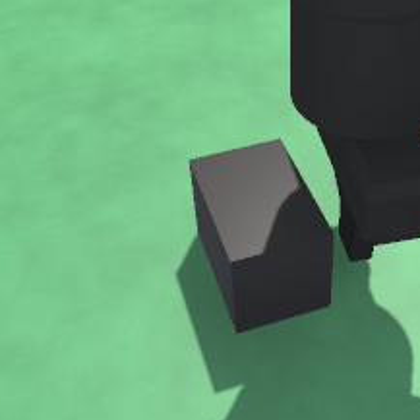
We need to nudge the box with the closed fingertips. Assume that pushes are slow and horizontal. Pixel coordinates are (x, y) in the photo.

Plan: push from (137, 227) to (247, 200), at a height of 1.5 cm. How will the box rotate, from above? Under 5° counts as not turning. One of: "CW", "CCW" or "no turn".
CW
